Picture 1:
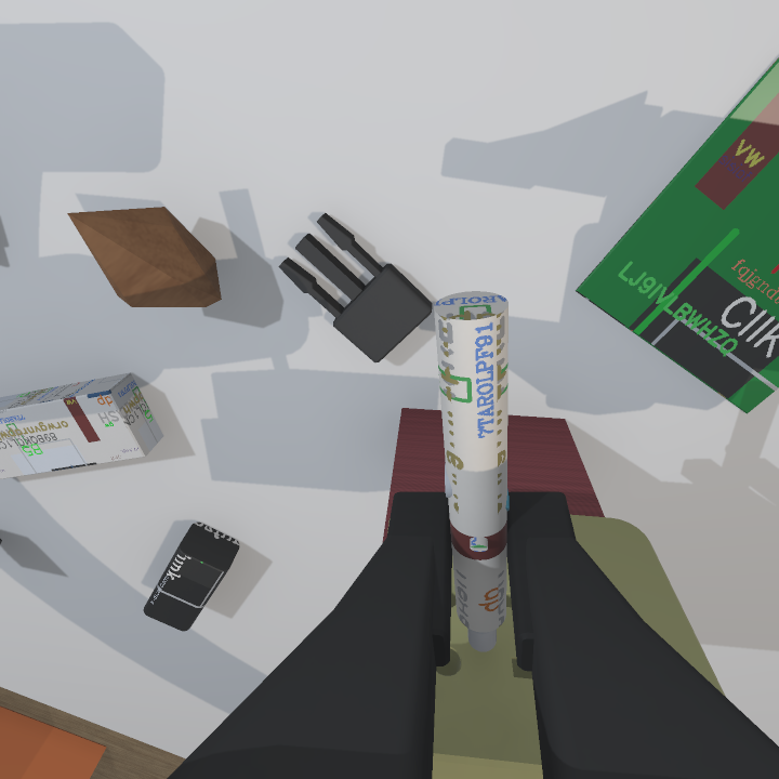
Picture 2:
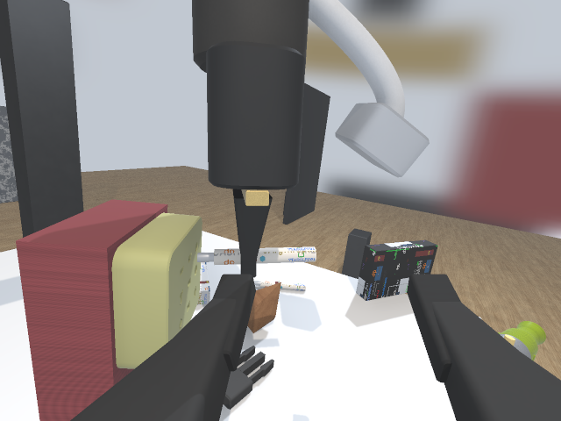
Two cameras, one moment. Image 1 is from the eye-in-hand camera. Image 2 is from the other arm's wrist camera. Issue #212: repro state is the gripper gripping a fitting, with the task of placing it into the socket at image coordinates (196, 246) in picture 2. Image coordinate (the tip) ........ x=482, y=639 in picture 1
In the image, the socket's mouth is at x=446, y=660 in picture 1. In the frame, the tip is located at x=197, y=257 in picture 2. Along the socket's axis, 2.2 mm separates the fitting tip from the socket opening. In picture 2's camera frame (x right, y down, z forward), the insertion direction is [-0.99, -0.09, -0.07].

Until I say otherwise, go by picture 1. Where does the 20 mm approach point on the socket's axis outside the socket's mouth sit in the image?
x=455, y=585

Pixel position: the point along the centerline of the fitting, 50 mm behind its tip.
x=474, y=420

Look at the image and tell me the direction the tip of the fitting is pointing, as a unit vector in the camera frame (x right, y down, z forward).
[0.11, 0.85, 0.51]

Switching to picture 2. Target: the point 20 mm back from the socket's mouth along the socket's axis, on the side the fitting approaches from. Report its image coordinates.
x=231, y=249

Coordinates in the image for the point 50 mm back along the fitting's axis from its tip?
x=286, y=255

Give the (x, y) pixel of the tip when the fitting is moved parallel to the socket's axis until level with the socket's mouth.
x=193, y=257

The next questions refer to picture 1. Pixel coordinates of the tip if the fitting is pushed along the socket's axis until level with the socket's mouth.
x=481, y=646

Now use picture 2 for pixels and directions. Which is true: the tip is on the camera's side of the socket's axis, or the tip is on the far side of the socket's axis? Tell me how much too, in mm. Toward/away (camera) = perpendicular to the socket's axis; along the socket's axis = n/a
camera's side, 4.6 mm

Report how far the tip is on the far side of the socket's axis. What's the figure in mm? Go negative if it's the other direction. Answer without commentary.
-4.6

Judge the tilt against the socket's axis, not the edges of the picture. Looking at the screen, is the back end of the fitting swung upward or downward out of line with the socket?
upward

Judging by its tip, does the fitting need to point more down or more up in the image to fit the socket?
up

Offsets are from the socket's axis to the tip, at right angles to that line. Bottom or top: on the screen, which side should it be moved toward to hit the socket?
top

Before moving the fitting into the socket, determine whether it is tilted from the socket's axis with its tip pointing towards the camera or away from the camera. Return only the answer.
towards

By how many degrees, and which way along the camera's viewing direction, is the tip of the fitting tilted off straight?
5.6° toward the camera
